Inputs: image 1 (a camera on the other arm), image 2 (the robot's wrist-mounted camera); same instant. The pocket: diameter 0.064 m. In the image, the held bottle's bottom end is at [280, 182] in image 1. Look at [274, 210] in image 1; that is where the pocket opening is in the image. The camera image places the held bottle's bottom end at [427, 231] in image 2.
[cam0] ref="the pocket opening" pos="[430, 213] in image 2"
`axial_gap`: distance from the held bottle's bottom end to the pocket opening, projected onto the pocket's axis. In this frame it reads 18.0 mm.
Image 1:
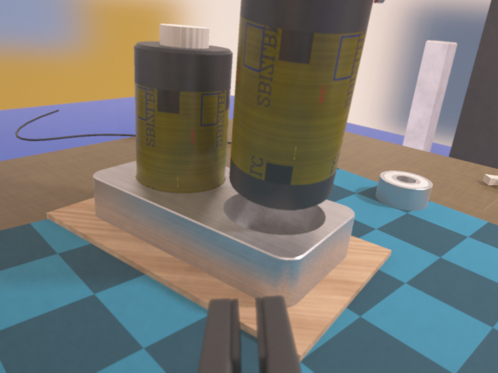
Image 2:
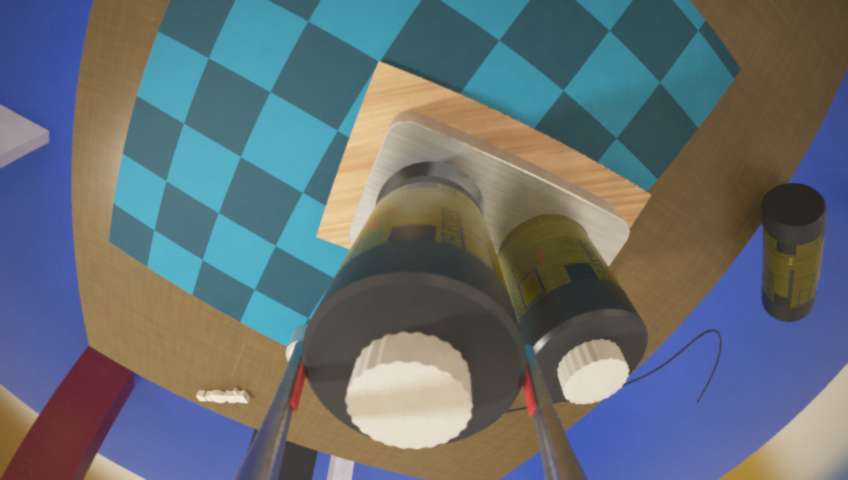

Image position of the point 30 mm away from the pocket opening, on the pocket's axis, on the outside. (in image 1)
[279, 165]

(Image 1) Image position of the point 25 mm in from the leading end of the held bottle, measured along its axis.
[285, 146]

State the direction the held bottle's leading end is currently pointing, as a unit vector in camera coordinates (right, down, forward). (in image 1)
[-0.08, 0.85, 0.52]

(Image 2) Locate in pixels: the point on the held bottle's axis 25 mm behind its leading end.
[425, 249]

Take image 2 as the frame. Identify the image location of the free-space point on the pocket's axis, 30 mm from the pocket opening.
[430, 239]

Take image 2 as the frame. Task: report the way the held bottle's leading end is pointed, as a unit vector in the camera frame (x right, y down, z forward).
[0.06, -0.36, 0.93]

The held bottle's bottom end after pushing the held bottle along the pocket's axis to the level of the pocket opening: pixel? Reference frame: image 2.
[427, 217]

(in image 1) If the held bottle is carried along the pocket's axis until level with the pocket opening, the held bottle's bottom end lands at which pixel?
[277, 209]

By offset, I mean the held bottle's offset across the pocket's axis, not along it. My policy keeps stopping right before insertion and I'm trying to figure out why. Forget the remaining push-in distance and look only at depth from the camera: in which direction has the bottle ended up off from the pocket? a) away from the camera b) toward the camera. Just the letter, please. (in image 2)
a

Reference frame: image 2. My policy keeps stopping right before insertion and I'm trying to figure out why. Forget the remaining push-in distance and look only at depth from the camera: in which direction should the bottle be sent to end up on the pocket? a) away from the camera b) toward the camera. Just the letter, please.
b

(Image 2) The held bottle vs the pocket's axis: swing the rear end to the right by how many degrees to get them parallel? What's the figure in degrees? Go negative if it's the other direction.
2.0

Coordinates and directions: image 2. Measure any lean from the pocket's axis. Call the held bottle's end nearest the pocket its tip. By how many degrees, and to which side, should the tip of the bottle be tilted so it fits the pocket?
2.0° to the left

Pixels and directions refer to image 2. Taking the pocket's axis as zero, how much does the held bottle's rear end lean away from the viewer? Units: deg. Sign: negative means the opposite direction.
-9.3

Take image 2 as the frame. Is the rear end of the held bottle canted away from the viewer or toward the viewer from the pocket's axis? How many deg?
9.3 degrees toward

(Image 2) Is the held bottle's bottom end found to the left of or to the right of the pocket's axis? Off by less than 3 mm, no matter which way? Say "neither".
neither

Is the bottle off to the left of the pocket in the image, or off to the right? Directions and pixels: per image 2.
It's off to the left.
